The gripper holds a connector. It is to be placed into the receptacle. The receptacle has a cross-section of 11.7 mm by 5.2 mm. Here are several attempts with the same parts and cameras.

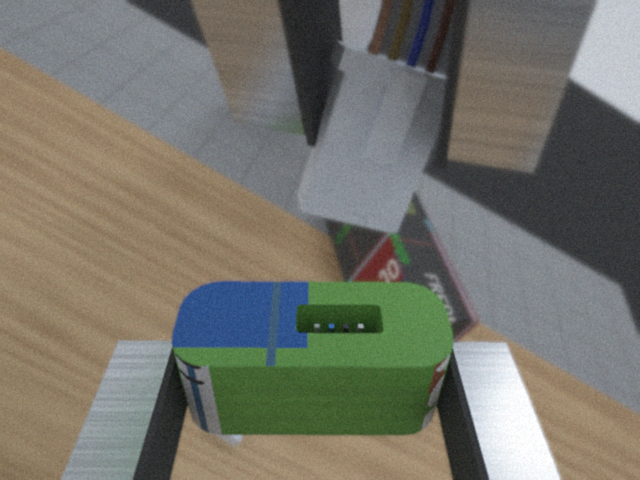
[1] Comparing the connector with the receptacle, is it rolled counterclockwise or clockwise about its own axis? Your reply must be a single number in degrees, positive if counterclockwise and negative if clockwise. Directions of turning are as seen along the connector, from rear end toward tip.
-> +5
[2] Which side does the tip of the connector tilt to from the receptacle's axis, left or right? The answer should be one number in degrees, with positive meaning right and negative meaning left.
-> -16
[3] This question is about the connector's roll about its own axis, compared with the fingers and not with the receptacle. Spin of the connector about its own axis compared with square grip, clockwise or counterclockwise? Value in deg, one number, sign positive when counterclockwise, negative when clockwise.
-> +26
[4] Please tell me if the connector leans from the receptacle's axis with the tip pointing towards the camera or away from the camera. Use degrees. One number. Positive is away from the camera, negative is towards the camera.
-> -15

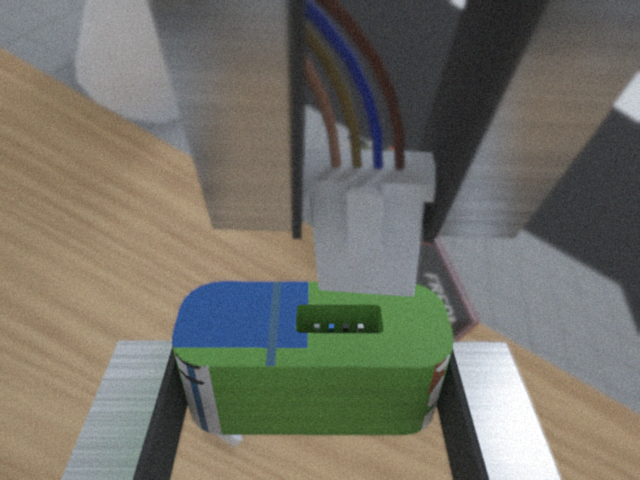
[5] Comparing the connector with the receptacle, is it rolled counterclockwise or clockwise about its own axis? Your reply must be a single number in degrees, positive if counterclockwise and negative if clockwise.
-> -8
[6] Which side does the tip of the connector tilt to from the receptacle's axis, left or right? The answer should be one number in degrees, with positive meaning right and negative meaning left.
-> +4
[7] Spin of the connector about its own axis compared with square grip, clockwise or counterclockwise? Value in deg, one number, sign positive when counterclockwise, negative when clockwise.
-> -8
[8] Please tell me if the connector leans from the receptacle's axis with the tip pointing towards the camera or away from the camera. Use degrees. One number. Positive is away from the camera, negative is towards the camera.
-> +6

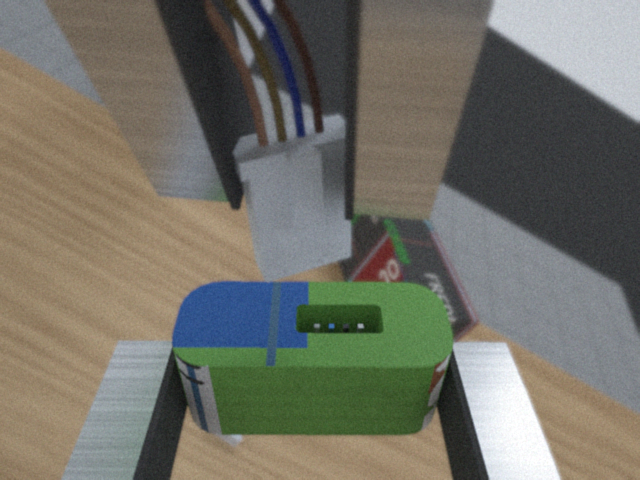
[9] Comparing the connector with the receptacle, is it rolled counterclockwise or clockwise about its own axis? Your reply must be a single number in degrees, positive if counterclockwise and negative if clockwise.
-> +22
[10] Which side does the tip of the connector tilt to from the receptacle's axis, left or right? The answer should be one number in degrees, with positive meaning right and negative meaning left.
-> +4
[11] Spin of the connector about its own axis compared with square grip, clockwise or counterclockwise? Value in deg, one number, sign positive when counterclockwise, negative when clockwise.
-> +29
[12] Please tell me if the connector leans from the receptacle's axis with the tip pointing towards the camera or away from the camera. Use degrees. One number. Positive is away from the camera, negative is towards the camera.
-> 0

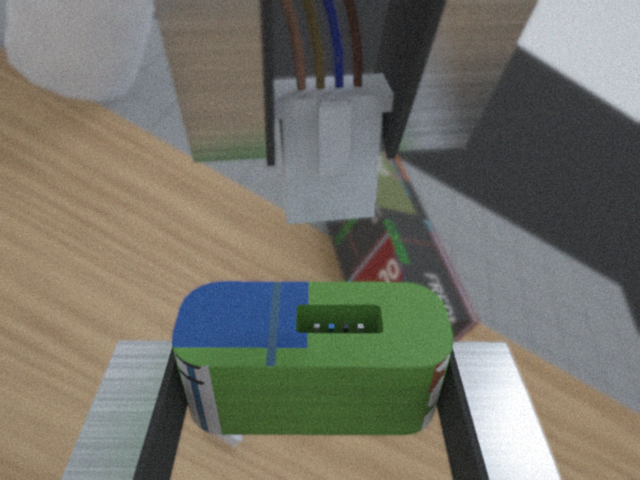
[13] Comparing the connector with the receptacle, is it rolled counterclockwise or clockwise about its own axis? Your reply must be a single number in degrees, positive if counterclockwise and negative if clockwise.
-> +7
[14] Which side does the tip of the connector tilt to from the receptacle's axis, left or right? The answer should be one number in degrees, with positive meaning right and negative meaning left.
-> +1
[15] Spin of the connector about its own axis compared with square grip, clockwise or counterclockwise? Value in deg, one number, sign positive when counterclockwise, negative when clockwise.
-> 0
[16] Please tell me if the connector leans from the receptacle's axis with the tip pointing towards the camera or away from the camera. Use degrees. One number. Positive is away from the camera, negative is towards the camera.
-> +2

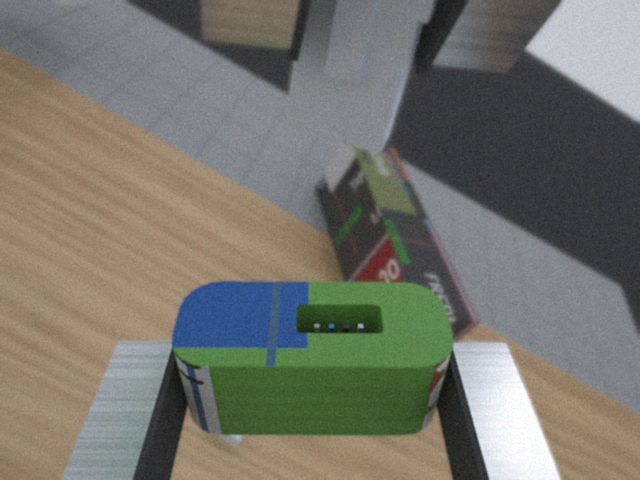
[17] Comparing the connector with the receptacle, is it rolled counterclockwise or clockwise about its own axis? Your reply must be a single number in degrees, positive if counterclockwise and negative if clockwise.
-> -20
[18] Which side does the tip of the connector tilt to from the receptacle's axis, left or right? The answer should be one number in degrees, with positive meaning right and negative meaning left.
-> -9
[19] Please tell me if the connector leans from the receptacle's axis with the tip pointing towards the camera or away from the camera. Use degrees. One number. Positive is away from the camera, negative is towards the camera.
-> +5

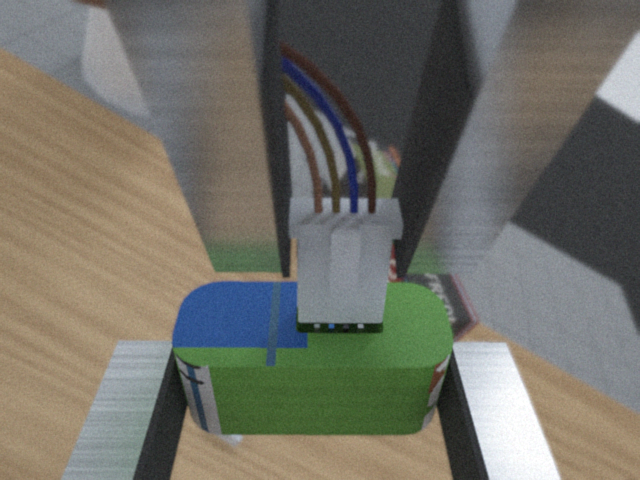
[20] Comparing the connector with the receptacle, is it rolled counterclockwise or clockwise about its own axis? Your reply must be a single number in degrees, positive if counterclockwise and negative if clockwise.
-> 0
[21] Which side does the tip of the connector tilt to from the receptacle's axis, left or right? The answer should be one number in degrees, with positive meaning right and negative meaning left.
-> 0
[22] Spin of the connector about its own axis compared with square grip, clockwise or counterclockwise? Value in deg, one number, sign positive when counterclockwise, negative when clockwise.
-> 0
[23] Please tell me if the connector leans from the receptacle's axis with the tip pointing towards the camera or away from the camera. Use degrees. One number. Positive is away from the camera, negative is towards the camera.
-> 0

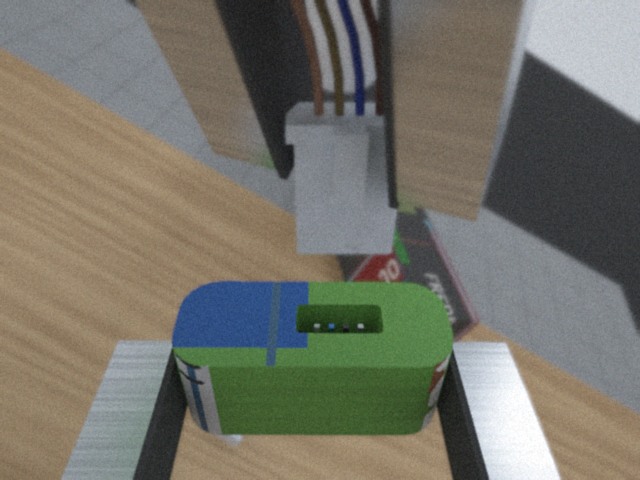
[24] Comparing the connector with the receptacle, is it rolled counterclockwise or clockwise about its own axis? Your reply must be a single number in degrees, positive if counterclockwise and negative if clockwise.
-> 0
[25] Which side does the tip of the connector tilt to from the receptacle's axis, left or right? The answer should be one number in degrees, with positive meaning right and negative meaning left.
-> 0
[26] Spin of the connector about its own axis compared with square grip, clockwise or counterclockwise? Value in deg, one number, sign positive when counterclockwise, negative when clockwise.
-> +24
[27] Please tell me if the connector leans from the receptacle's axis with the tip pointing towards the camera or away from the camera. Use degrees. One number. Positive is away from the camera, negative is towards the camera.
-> 0

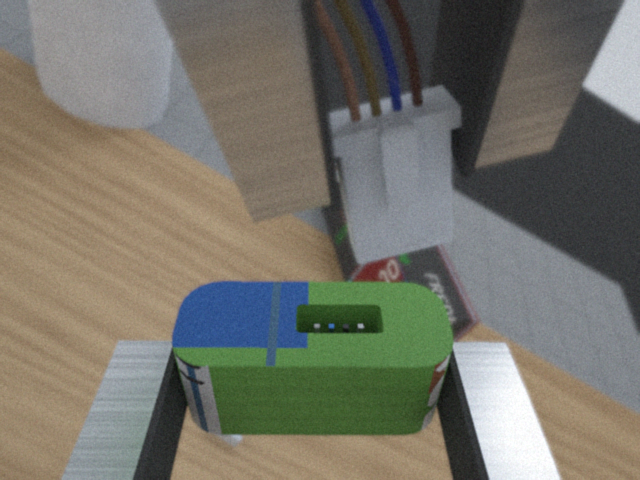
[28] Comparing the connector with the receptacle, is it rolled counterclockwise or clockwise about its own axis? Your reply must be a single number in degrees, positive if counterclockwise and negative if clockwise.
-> +9
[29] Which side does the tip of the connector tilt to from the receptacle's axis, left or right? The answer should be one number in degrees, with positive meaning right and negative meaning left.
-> +11
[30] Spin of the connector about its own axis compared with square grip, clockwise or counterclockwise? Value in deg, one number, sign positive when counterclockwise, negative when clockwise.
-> 0
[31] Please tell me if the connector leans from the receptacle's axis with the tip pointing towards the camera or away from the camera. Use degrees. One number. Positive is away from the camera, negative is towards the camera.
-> +3
